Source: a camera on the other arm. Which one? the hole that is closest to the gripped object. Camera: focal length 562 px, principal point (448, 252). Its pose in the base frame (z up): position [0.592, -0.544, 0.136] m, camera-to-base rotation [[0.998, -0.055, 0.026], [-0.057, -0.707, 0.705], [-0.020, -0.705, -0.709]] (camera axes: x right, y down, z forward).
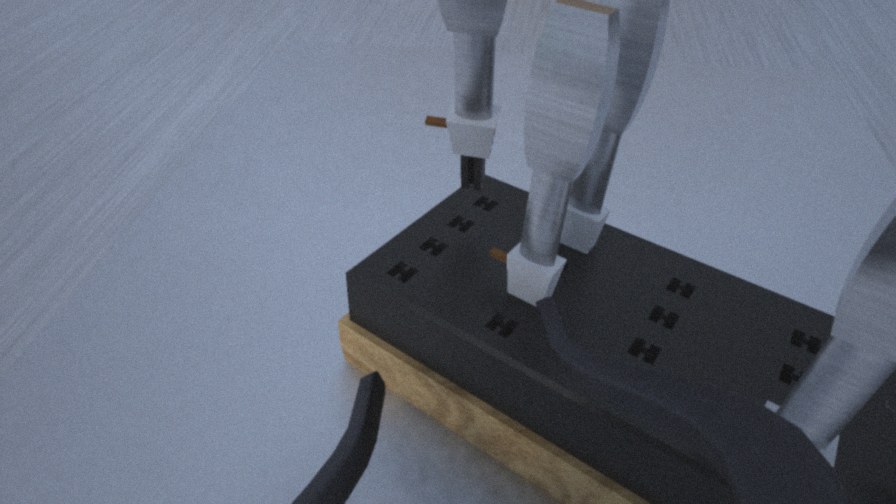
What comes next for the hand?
Tilt the gripped object's back end 3 degrees to the right and 18 degrees away from the viewer, pivoting on its tip. Turn it 23 degrees clockwise, as seen from its back end. Move the gripped object 2.2 mm to the left and 3.6 mm toward the viewer. Then guide it straight in.
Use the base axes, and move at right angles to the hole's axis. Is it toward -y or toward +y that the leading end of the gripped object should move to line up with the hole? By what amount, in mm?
-y, 3.3 mm
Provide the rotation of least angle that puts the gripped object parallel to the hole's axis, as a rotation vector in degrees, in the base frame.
[-18, 6, 1]
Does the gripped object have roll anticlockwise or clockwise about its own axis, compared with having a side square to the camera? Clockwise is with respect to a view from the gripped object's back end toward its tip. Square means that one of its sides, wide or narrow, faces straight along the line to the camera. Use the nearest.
clockwise
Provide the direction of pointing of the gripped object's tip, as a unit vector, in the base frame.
[0.02, 0.21, -0.98]
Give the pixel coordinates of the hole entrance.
(461, 223)
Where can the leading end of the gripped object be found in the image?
(472, 182)
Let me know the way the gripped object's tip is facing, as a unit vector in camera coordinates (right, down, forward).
[0.03, 0.54, 0.84]
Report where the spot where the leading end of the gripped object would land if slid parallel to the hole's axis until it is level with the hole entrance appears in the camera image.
(469, 216)
